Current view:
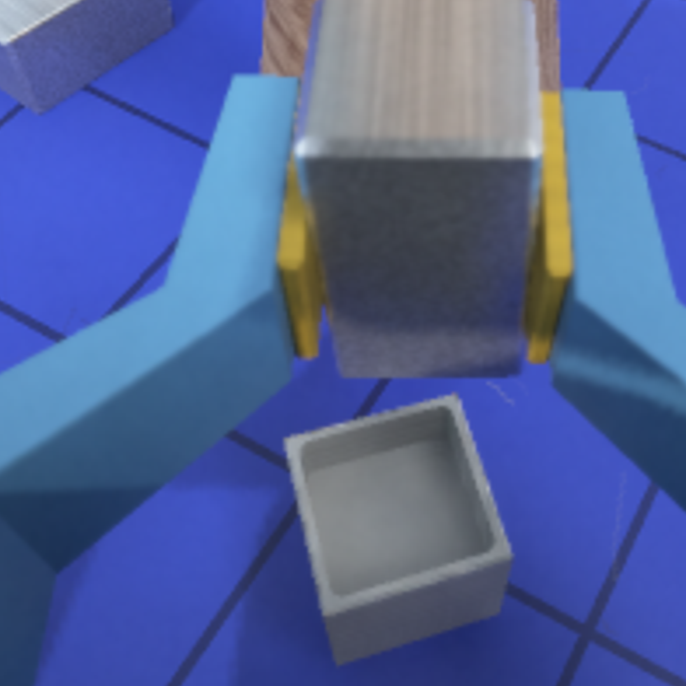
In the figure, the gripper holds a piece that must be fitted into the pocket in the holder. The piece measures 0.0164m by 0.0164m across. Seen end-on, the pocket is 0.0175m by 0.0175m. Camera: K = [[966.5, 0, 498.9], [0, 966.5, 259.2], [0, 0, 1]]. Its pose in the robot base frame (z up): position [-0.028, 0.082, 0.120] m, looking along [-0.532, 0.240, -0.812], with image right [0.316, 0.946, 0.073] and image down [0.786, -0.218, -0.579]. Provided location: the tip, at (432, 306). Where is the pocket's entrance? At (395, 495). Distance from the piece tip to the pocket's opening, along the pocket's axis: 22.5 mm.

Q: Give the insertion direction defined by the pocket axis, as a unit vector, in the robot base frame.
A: [0.00, 0.00, -1.00]

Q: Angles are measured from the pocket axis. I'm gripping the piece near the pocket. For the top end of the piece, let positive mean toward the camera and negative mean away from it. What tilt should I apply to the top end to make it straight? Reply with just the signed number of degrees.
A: 2

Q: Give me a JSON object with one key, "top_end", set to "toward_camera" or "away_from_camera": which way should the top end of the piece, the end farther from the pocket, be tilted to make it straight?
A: {"top_end": "toward_camera"}

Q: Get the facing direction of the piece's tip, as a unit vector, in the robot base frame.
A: [0.05, 0.03, -1.00]

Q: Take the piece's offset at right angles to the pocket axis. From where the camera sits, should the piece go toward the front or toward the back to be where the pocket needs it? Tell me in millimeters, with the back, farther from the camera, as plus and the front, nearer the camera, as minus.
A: -9.4 mm

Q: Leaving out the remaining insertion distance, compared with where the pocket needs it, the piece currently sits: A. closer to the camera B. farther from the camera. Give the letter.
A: B

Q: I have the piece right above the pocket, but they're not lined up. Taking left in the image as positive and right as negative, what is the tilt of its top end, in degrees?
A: 2°

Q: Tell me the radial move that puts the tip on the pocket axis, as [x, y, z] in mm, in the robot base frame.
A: [8.1, -6.1, 0.0]

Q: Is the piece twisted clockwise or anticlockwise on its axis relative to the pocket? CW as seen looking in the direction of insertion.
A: clockwise

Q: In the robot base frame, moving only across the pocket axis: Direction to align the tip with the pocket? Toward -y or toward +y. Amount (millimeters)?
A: 6.1 mm -y

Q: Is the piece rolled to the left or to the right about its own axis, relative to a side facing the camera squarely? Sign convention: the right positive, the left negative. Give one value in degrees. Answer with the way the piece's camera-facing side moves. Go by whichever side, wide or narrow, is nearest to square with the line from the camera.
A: -3

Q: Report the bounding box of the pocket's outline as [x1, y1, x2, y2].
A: [296, 403, 498, 599]

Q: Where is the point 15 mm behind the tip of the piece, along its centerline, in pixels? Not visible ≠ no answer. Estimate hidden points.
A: (427, 200)

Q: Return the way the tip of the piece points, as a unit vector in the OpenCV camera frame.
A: [-0.03, 0.61, 0.79]

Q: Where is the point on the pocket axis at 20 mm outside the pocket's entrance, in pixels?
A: (391, 410)

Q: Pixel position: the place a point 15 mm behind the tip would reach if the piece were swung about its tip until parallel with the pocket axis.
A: (435, 206)

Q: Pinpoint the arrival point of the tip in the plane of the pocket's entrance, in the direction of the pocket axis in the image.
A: (429, 414)
